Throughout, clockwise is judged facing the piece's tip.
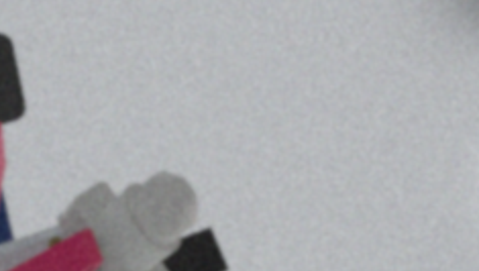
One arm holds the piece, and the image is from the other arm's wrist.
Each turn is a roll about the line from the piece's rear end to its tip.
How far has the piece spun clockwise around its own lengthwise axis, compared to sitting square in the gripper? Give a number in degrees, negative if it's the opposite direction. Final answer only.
-13
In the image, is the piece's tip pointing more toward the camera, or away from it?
Toward
